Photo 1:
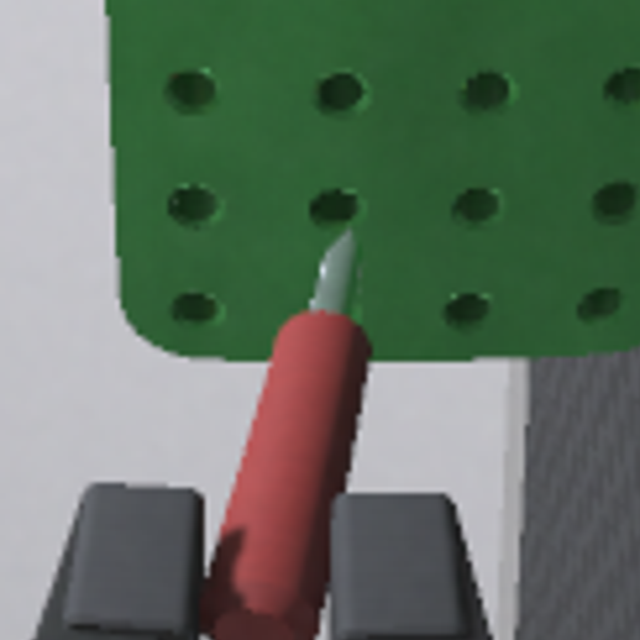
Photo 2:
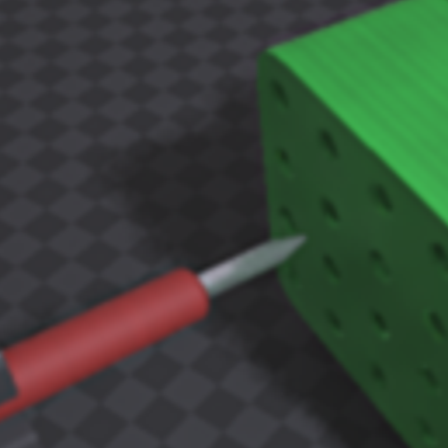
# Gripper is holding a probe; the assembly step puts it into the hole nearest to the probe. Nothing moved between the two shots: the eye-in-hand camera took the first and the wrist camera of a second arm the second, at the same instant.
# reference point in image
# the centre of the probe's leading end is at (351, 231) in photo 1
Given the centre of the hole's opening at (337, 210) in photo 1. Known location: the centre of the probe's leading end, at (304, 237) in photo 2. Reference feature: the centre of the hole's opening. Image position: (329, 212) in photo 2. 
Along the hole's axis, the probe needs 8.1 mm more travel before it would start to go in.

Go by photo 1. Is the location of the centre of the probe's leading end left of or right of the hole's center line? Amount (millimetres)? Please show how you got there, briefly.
Tip at (351, 231), hole at (337, 210)
Gap along the axis ≈ 8.1 mm
Pushed straight in, it lands at (349, 197)
Its miss has a component of 12.4 px right
Scale that way ≈ 7.25 px/mm
Offset = 12.4 / 7.25 = 1.7 mm
=> 1.7 mm right
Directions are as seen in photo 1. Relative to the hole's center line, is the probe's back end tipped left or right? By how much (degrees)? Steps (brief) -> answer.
Tip at (351, 231)
50 mm back along its center line: (300, 447)
If it were straight, that would be at (362, 492)
The difference has a component of 60.4 px left
At about 9.52 px/mm, that's 60.4 / 9.52 = 6.3 mm
Its back end leans asin(6.3 / 50) = 7° that way, so its tip points right
=> 7 degrees left
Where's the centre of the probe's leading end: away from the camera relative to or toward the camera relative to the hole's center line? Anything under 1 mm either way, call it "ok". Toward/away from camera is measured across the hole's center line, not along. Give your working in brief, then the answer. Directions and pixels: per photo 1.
Photo 1: tip at (351, 231), hole at (337, 210)
Photo 2: tip at (304, 237), hole at (329, 212)
Let g be the gap along the axis, d the offset away from photo 1's camera, and s the offset to the right in photo 1
s ≈ 1.7 mm
In photo 1 it looks 2.9 mm out along the axis: 0.59 g + 0.81 d - 0.01 s = 2.9
In photo 2 it looks 7.4 mm out along the axis: 0.93 g + 0.26 d + 0.27 s = 7.4
Solving: g = 8.1 mm, d = -2.3 mm
=> toward
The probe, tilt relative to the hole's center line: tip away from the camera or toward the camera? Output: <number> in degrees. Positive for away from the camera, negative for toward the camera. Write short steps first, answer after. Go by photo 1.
If it were straight, the probe would be seen about 37° from end-on
It's seen about 30° from end-on
Its back end leans 37 - 30 = 7° toward the camera, so its tip points away from the camera
=> 7
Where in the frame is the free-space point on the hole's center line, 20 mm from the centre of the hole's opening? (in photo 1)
(340, 298)
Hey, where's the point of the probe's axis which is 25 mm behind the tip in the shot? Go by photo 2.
(209, 284)
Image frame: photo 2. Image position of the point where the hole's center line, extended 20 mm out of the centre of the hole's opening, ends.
(251, 248)
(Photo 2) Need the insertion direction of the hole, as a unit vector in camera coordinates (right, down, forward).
[0.80, -0.41, 0.44]
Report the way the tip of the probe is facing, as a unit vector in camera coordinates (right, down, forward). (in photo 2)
[0.70, -0.39, 0.60]
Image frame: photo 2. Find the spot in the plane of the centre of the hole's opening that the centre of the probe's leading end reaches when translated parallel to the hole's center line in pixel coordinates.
(335, 223)
